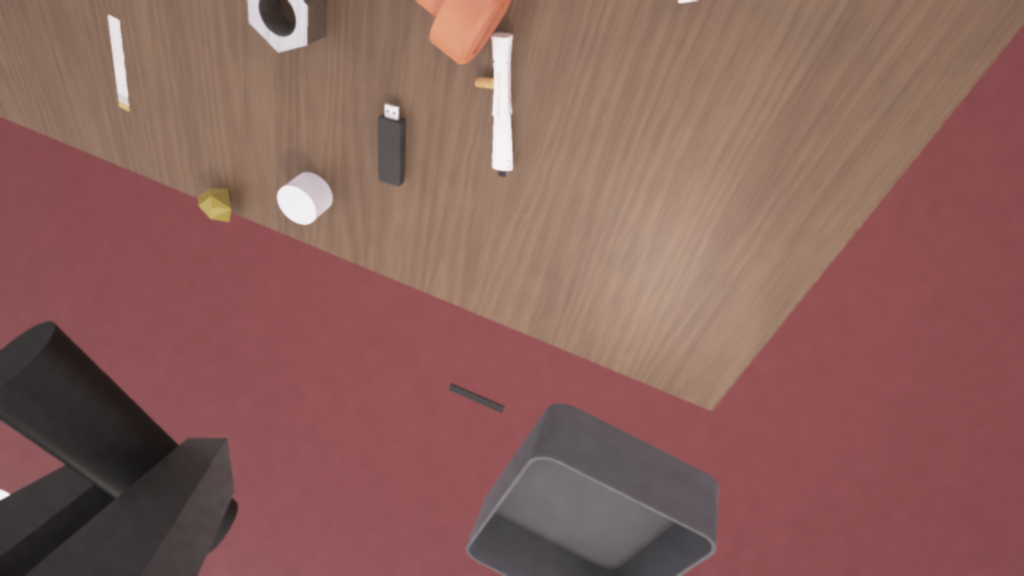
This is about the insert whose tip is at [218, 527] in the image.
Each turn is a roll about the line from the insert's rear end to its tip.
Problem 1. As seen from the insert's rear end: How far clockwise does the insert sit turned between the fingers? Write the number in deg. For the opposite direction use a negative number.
+18
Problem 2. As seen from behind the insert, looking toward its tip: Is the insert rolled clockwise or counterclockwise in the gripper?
Clockwise
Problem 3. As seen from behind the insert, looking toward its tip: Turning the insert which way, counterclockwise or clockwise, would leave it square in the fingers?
Counterclockwise
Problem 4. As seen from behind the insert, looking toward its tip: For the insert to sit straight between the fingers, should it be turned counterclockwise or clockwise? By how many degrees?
Counterclockwise, 18 deg
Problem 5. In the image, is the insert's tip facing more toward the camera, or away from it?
Away
